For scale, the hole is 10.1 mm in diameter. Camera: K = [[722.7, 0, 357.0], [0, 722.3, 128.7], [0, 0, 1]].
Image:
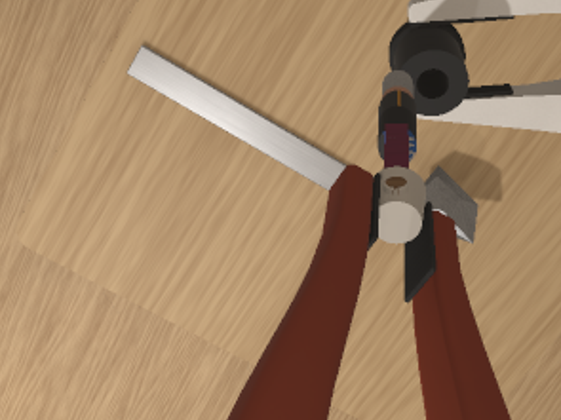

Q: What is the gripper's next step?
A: Tilt the grasped part's back end 2.6° right and 2.0° away from the camera, pivoting on its tip. Move the grasped part 10.2 mm right and 6.9 mm away from the camera. Then slide it straight in.
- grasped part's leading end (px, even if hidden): (397, 83)
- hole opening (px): (432, 83)
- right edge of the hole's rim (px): (449, 81)
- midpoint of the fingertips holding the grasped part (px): (392, 203)
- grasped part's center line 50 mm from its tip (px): (396, 170)
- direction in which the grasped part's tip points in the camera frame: [0.05, -0.45, 0.89]
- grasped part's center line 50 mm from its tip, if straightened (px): (407, 175)
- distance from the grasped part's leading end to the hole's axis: 12.4 mm
